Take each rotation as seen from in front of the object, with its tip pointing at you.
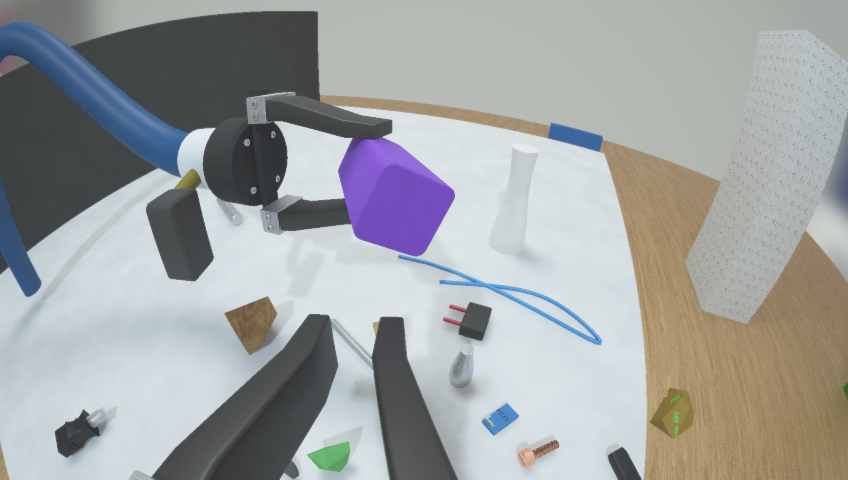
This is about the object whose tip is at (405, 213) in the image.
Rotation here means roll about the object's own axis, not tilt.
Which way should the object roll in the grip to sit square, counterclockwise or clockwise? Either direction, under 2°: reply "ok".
counterclockwise

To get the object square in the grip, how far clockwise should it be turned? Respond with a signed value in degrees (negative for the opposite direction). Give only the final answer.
-26

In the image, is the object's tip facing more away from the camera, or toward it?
toward
